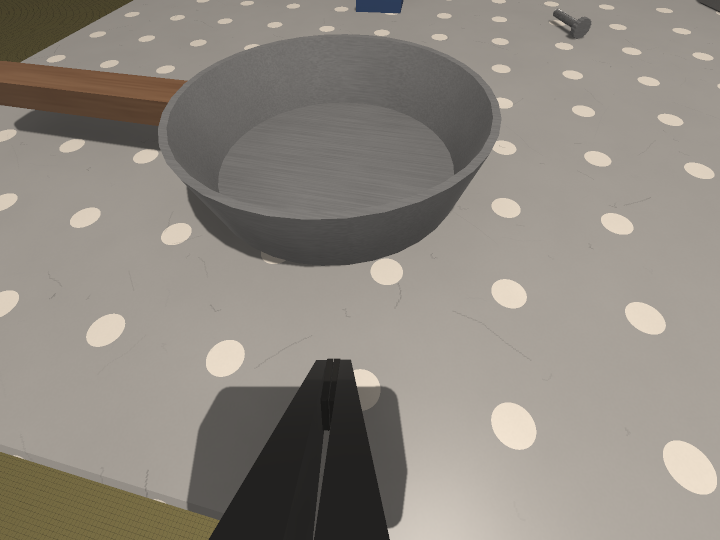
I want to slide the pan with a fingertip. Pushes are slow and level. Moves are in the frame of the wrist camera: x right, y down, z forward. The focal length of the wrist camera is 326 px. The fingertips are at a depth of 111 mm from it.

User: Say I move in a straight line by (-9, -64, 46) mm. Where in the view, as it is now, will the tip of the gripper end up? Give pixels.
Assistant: (322, 208)

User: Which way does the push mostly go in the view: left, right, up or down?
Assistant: up

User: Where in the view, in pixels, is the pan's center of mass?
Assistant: (316, 146)

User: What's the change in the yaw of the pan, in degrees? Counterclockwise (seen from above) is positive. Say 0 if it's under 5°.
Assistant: 0
